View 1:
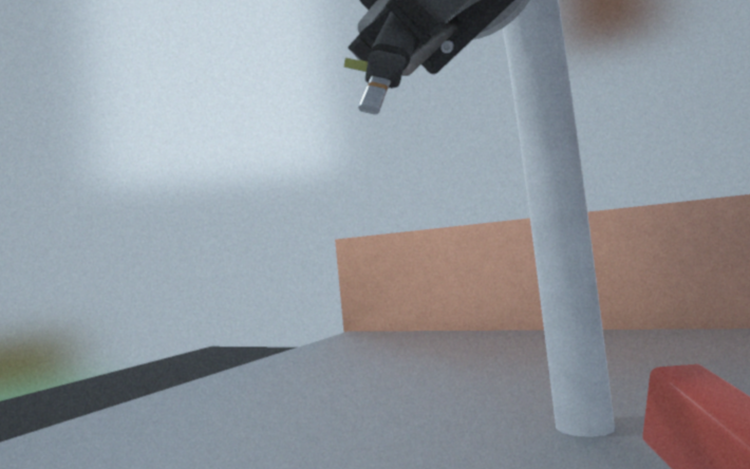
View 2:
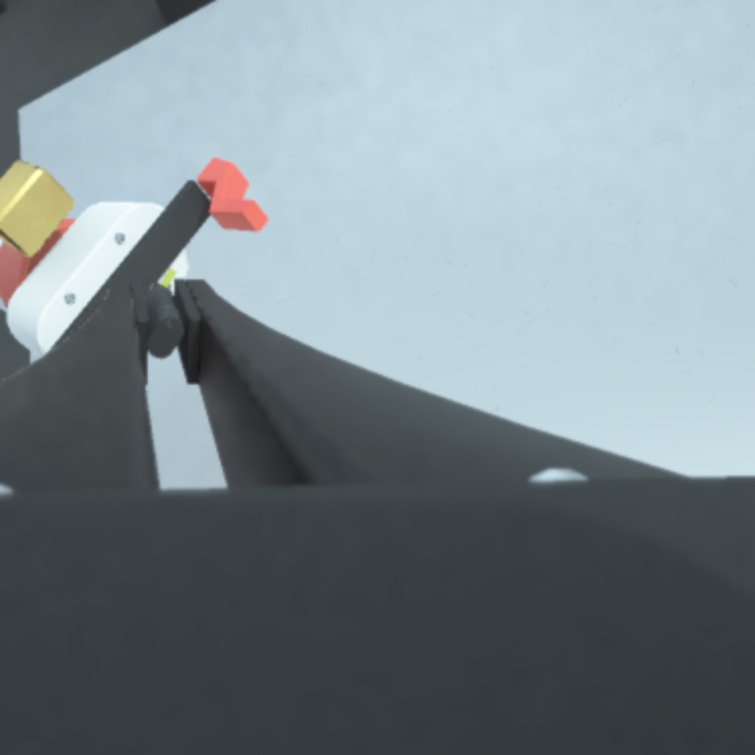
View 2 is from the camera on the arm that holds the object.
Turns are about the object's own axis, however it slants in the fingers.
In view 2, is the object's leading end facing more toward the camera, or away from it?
away
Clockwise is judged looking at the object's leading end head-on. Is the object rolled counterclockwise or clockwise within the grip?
counterclockwise
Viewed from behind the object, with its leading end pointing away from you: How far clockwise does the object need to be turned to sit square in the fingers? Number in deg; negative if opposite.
-32
